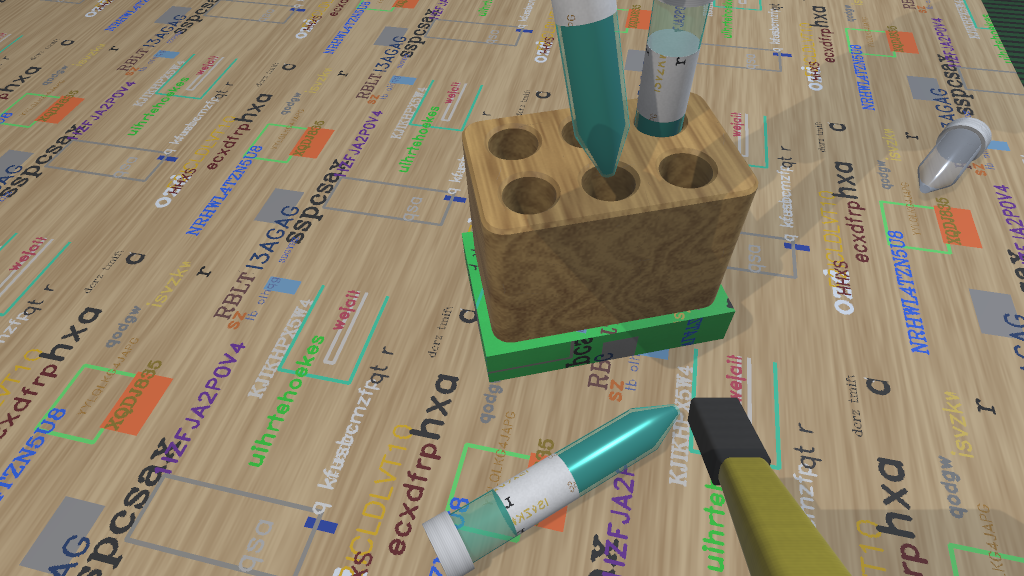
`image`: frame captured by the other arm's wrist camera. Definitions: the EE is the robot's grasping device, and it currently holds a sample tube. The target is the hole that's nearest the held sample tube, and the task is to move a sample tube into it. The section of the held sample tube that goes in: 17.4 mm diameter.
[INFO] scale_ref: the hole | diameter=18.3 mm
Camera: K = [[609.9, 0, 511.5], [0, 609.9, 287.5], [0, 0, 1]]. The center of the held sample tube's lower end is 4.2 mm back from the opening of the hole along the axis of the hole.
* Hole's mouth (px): (608, 179)
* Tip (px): (608, 174)
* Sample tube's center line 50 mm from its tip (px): (585, 15)
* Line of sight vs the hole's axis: 49 degrees
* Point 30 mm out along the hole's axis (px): (618, 102)
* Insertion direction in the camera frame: [0.03, 0.62, 0.78]
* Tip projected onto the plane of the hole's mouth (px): (606, 183)
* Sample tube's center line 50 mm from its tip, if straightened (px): (625, 28)
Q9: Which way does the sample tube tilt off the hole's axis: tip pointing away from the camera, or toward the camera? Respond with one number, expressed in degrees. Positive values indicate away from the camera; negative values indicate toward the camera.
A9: -12
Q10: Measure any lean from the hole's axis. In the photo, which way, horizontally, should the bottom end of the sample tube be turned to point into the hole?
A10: Left
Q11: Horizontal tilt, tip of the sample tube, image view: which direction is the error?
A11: Right
